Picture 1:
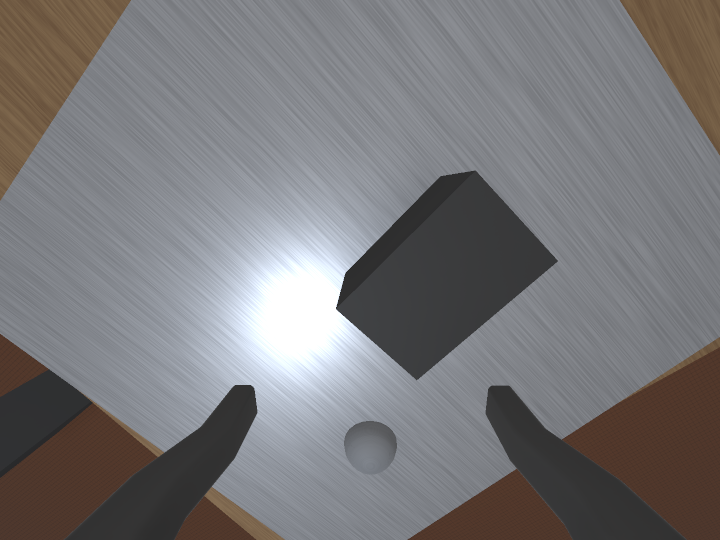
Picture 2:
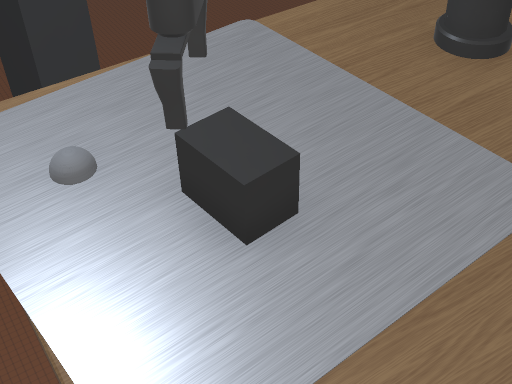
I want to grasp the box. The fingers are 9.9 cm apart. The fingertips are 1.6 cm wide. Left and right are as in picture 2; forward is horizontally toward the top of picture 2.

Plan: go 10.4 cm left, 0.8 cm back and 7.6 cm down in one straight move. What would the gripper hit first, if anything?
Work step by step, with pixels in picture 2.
Path of the gripper's tip: (188, 87) to (79, 166)
Height above the table: 9.3 cm to 1.8 cm
Nothing is in the way.
Answer: Nothing
